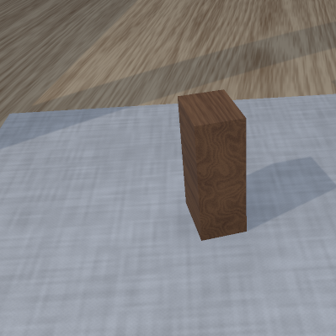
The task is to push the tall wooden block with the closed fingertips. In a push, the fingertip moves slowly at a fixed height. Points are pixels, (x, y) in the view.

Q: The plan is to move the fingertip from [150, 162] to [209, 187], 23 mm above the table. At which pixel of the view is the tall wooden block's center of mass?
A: [212, 165]

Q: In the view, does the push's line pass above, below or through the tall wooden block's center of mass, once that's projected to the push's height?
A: Through it

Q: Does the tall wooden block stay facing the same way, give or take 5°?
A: Yes.
